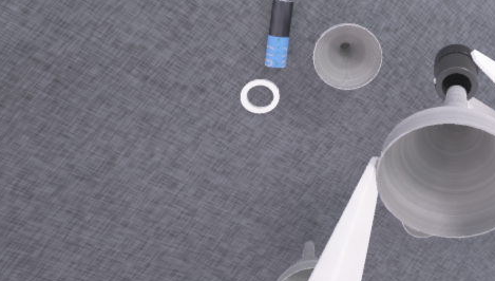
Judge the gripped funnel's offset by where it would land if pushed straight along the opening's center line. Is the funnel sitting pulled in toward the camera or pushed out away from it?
Pushed out away from the camera, 4.9 mm.
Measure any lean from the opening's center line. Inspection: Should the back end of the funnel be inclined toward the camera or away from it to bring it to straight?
The back end should be inclined 2° away from the camera.
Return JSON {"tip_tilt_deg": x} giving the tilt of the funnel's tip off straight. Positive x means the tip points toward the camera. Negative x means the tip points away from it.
{"tip_tilt_deg": -2}
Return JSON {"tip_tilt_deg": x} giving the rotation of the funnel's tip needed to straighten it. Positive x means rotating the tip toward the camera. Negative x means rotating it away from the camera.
{"tip_tilt_deg": 2}
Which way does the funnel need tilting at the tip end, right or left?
Left
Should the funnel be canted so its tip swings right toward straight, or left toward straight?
Left
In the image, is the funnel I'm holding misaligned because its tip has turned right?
Yes
